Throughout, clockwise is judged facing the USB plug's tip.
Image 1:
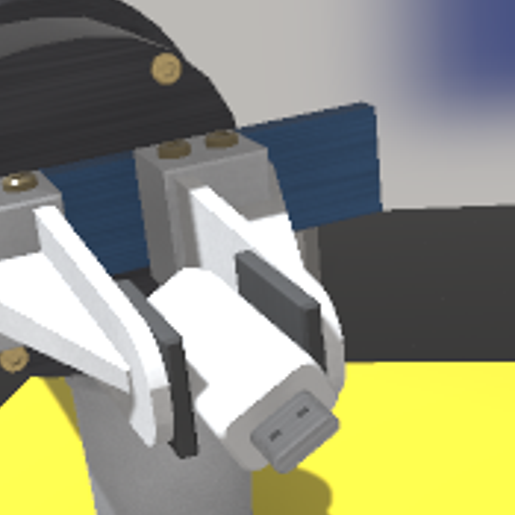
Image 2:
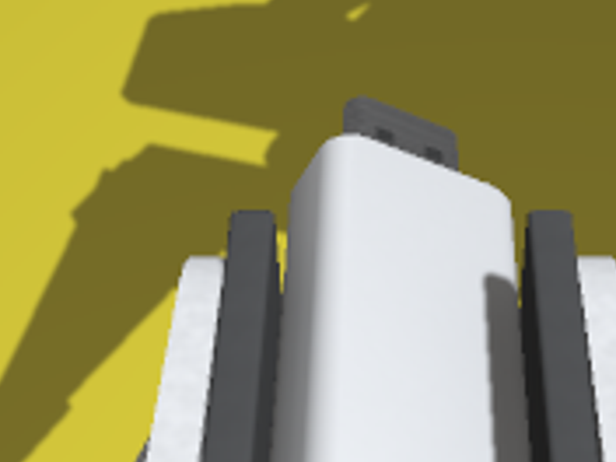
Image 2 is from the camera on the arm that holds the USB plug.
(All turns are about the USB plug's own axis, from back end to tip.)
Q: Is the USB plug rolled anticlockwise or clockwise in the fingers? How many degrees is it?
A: 28° anticlockwise
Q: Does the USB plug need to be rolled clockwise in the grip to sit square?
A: yes
